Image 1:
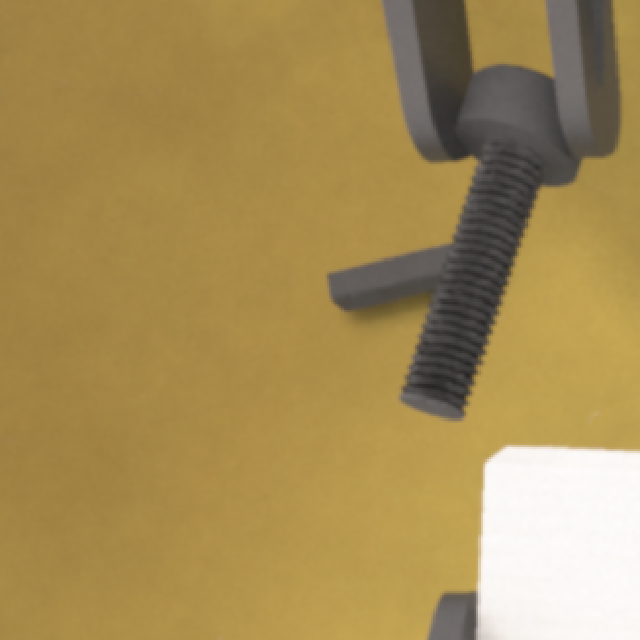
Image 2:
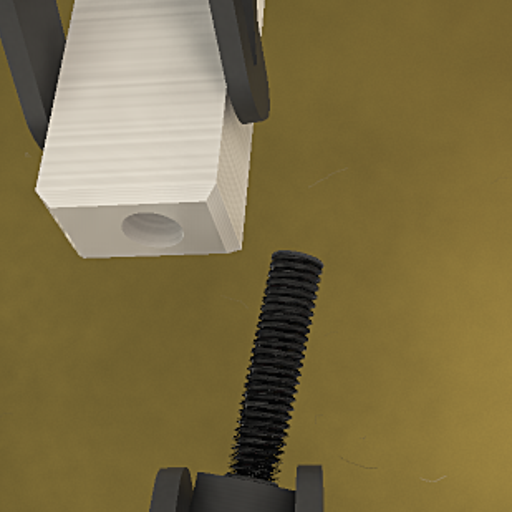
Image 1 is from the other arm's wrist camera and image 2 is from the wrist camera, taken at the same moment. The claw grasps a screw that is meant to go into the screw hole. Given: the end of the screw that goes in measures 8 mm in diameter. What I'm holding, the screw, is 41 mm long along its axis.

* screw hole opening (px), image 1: [607, 451]
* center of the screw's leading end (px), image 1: [431, 409]
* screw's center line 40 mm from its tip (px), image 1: [532, 104]
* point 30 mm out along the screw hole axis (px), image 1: [621, 182]
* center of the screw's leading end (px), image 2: [298, 258]
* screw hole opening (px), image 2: [152, 230]
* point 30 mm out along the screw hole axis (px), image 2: [126, 419]
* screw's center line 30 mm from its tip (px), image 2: [255, 461]
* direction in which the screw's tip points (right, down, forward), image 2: [0.19, -0.97, 0.15]
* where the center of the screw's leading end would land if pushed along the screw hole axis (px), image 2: [299, 237]
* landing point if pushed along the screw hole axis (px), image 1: [429, 441]

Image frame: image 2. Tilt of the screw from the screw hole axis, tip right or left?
right

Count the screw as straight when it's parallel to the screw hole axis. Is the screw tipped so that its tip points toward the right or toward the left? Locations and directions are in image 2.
Its tip points toward the right.

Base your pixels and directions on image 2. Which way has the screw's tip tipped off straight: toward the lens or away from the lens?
Toward the lens, by 17°.

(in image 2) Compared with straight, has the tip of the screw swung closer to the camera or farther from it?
closer

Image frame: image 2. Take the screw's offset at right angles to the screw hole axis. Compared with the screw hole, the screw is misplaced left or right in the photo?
Right

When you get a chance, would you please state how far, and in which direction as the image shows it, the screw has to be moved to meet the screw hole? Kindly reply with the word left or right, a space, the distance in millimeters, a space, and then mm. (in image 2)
left 21 mm

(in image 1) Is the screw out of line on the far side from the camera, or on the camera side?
On the far side from the camera, 9 mm.
